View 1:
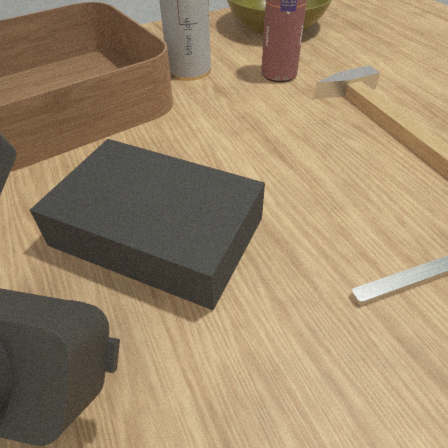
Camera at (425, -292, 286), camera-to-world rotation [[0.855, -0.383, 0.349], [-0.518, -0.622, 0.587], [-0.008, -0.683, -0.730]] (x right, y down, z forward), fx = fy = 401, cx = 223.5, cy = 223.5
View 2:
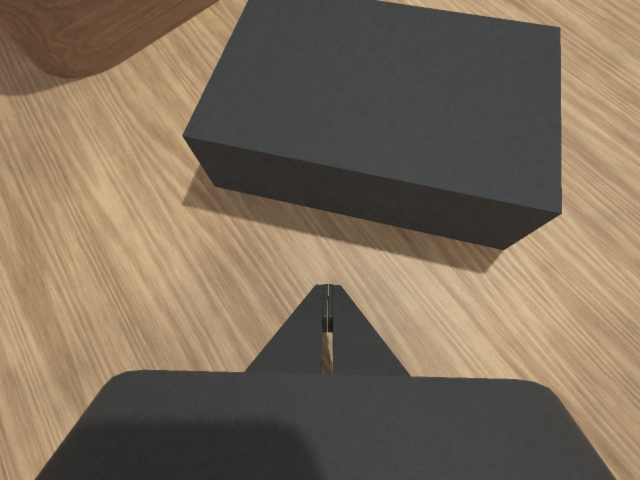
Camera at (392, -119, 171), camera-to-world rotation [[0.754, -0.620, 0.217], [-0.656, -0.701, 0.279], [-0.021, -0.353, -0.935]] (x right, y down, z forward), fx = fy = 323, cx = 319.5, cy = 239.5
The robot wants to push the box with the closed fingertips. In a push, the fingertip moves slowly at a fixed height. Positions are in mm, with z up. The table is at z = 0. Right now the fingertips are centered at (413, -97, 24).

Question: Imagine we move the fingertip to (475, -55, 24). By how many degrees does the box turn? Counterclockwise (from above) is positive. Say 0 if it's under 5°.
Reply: 0

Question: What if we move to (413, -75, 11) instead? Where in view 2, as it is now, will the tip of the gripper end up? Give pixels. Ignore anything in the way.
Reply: (300, 265)

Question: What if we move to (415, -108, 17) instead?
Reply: (347, 309)

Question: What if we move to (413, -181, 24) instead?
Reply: (474, 455)

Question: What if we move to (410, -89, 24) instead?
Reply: (312, 283)

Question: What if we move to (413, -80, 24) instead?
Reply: (305, 265)
